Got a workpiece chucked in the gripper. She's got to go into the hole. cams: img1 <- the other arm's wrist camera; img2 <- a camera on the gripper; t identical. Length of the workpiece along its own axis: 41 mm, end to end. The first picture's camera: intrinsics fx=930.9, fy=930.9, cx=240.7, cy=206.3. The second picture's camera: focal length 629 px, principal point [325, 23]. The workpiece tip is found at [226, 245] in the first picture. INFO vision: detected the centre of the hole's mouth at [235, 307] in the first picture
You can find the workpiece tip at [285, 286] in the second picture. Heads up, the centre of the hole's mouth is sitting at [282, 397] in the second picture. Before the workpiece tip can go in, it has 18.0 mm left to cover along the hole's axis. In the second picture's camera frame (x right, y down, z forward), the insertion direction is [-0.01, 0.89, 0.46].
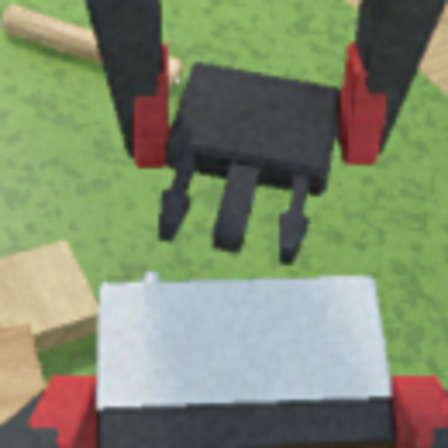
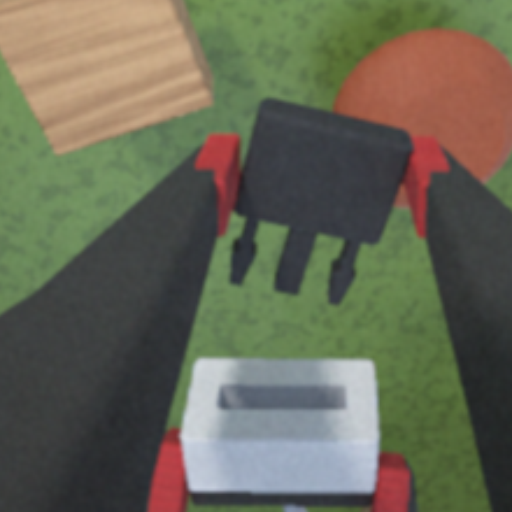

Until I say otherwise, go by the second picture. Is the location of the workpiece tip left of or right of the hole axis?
Right
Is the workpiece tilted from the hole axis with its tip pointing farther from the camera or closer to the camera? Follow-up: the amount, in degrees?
Closer, 6 degrees
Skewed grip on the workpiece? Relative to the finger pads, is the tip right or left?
Left
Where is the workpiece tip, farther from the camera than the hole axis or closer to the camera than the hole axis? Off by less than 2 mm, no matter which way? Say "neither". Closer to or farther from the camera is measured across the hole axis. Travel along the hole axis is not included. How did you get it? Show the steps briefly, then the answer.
The second picture: tip at [285, 286], hole at [282, 397]
The first picture: tip at [226, 245], hole at [235, 307]
Let g be the gap along the axis, d the offset away from the second picture's camera, and s the offset to the right in the second picture
s ≈ 1.3 mm
In the second picture it looks 19.9 mm out along the axis: 0.53 g + 0.85 d - 0.01 s = 19.9
In the first picture it looks 10.5 mm out along the axis: 0.89 g - 0.44 d - 0.08 s = 10.5
Solving: g = 18.0 mm, d = 12.2 mm
Answer: Farther
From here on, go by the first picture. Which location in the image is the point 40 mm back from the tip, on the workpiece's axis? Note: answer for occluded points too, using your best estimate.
[265, 89]
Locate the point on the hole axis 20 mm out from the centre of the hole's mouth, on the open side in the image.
[227, 194]
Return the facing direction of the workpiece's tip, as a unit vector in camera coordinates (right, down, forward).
[-0.19, 0.74, -0.64]
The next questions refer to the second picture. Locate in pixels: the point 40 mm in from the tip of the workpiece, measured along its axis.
[337, 125]
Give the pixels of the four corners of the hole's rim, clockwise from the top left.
[219, 384], [346, 385], [347, 410], [215, 409]
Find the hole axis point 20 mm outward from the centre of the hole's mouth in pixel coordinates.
[280, 332]
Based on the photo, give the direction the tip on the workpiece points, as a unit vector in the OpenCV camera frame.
[-0.27, 0.90, 0.33]
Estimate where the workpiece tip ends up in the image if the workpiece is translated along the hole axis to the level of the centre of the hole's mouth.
[286, 342]
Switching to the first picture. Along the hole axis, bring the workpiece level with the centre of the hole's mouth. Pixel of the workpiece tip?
[232, 342]
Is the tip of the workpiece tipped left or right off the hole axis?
Left
